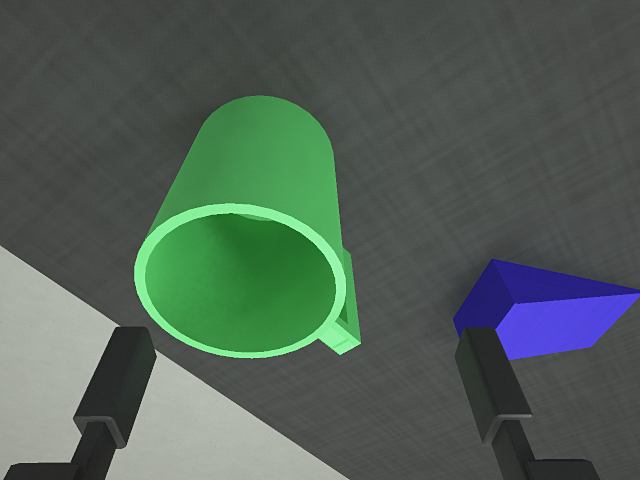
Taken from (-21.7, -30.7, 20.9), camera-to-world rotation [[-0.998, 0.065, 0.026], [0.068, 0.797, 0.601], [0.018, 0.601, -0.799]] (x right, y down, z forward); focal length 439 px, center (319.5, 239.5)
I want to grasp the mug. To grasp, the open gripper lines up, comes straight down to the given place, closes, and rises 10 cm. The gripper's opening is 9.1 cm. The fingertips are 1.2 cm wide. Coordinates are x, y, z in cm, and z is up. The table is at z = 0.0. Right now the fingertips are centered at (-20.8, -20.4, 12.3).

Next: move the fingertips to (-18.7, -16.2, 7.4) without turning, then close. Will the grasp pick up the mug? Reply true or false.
true

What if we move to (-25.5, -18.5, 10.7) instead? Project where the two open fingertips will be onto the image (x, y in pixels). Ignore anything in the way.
(316, 335) and (574, 336)

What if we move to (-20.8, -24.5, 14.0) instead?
(71, 281) and (503, 283)

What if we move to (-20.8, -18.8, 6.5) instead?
(203, 260) and (417, 261)

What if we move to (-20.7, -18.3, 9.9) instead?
(184, 329) and (430, 329)

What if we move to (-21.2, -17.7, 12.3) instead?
(190, 395) and (461, 394)

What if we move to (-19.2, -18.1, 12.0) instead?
(129, 385) and (400, 384)

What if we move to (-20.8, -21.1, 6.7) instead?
(189, 218) and (422, 220)
